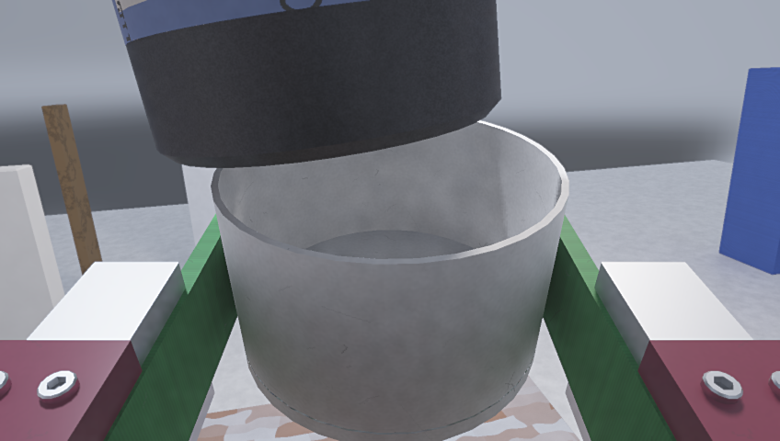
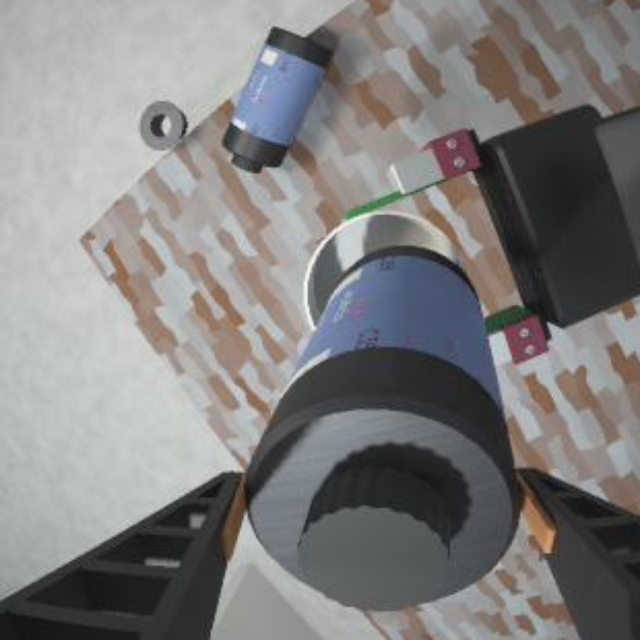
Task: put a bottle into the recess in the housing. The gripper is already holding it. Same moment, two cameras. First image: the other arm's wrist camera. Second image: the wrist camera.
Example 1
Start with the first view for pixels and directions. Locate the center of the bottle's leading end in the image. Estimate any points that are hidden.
(334,127)

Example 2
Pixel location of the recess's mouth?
(390,163)

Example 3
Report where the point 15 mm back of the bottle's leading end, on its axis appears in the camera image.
(319,39)

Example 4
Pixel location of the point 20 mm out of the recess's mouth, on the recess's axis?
(390,58)

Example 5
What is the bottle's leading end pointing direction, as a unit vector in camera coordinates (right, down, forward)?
[0.13, 0.93, 0.33]

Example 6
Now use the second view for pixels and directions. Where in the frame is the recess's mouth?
(387,294)

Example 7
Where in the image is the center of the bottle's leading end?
(405,317)

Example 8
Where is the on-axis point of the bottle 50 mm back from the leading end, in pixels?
(398,376)

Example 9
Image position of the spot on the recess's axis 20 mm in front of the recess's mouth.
(390,301)

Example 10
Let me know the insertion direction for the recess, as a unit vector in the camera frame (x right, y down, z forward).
[0.04, -0.23, 0.97]

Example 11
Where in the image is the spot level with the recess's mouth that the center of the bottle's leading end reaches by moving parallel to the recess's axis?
(403,314)

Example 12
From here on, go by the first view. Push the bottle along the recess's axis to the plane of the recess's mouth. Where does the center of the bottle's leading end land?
(337,170)

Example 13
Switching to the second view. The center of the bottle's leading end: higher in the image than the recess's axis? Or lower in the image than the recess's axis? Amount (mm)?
Lower, 7.9 mm

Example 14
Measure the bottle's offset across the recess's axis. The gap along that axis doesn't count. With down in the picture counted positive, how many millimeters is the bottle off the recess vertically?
7.9 mm

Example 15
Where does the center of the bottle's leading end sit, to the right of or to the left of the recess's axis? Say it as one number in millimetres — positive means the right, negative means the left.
6.8

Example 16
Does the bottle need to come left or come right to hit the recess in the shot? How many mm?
Left, 6.8 mm

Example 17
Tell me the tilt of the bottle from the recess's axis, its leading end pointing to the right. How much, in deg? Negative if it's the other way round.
7.0

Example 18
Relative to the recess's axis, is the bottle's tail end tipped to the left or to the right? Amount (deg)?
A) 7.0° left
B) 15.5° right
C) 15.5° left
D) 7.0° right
A

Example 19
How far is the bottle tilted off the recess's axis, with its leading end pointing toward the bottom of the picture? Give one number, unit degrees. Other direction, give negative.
-11.3

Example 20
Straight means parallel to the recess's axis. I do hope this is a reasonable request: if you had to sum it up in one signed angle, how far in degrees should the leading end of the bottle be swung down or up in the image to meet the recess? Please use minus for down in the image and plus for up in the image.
-11.3°
